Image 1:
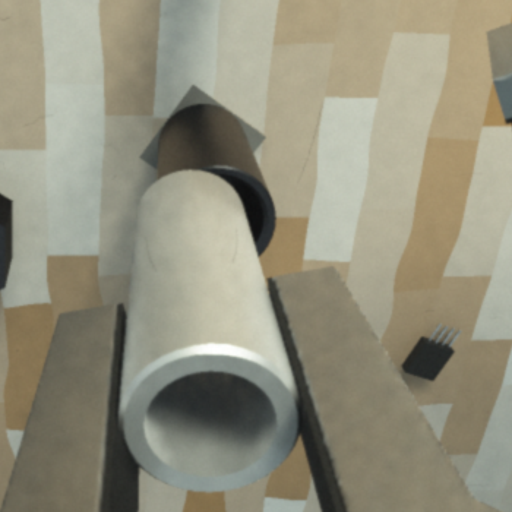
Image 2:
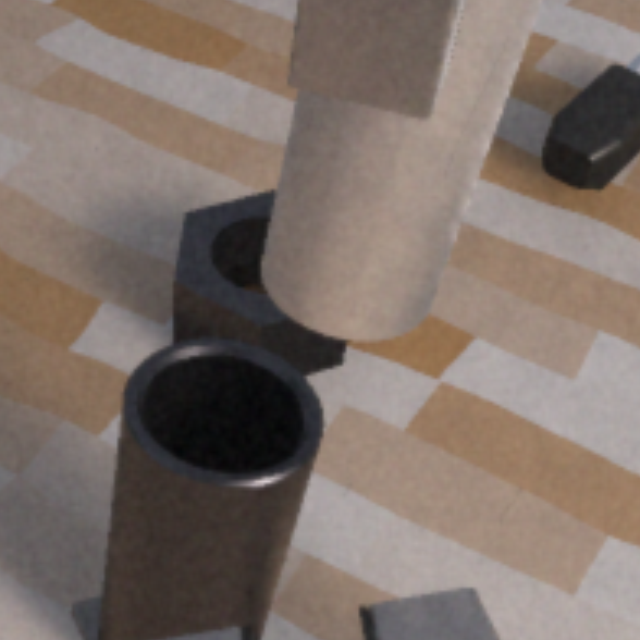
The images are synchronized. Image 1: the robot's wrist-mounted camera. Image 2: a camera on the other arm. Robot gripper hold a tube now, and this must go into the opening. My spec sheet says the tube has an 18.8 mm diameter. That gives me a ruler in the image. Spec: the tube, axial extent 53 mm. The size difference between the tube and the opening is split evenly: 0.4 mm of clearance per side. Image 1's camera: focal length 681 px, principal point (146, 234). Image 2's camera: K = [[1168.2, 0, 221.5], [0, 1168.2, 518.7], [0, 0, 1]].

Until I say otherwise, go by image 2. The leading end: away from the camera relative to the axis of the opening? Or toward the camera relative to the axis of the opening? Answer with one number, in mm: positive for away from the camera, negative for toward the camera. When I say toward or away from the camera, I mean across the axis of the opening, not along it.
3.3
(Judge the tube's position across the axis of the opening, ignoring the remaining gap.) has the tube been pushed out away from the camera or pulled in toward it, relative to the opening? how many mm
pushed out away from the camera, 3.3 mm
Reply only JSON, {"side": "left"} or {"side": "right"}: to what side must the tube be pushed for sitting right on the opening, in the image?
{"side": "left"}
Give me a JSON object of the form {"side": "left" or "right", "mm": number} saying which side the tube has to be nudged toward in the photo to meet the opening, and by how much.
{"side": "left", "mm": 10.1}
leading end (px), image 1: (190, 221)
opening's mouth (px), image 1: (216, 223)
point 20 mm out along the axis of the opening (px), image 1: (224, 267)
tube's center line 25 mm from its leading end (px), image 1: (197, 292)
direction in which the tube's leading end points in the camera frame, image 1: [0.02, -0.41, 0.91]
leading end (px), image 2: (347, 280)
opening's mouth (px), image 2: (224, 406)
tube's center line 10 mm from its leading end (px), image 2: (369, 204)
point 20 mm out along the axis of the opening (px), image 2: (251, 275)
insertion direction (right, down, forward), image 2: [-0.14, 0.62, 0.77]
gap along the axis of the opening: 19.6 mm
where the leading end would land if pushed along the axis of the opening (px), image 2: (311, 407)
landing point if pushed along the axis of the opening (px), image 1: (186, 183)
